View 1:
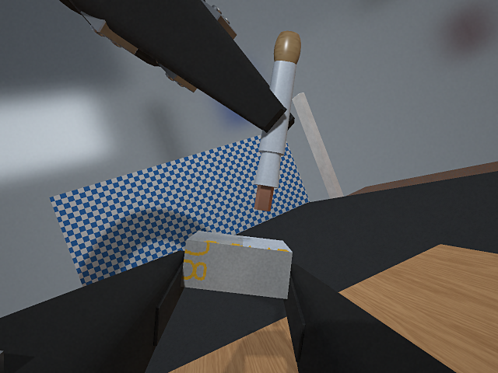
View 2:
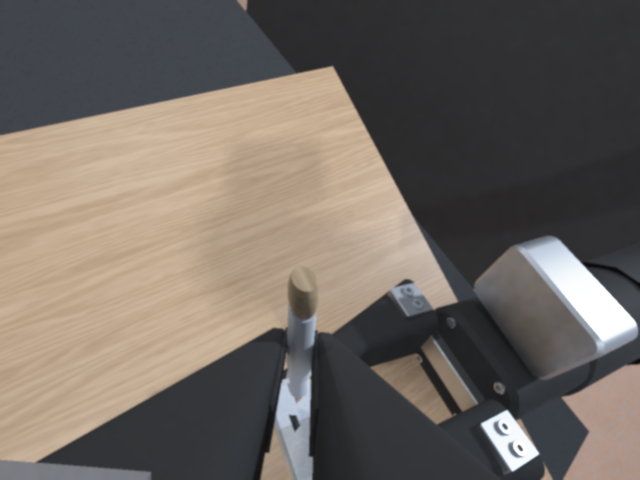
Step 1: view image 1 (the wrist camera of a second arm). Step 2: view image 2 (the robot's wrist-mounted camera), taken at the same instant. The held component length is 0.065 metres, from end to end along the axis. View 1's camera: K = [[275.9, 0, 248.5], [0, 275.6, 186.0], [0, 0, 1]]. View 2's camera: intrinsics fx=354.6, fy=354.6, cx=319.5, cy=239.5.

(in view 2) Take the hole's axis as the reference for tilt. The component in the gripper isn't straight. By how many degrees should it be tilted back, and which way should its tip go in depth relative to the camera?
2°, tip away from the camera
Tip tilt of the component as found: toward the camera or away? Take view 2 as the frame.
As found, the tip is tilted 2° toward the camera.
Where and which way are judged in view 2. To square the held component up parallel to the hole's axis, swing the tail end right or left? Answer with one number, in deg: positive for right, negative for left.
+1
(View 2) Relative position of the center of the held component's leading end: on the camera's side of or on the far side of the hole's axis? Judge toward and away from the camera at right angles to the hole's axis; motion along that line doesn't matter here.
far side
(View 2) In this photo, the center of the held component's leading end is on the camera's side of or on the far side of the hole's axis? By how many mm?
far side, 5.8 mm
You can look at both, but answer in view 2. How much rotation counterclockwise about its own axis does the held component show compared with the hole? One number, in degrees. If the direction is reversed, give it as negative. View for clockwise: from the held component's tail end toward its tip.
-1
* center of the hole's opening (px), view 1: (243, 238)
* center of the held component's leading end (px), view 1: (262, 210)
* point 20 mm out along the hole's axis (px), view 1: (250, 183)
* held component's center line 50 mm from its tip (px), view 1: (283, 74)
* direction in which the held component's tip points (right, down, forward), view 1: [-0.16, 0.99, -0.04]
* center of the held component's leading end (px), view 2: (296, 394)
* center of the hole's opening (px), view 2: (294, 421)
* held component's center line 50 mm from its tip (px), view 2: (301, 315)
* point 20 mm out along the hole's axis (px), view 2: (297, 403)
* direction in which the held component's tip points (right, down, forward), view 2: [-0.07, 0.70, 0.71]
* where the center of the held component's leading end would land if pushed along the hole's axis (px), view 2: (295, 404)
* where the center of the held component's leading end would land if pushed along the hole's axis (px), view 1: (258, 240)
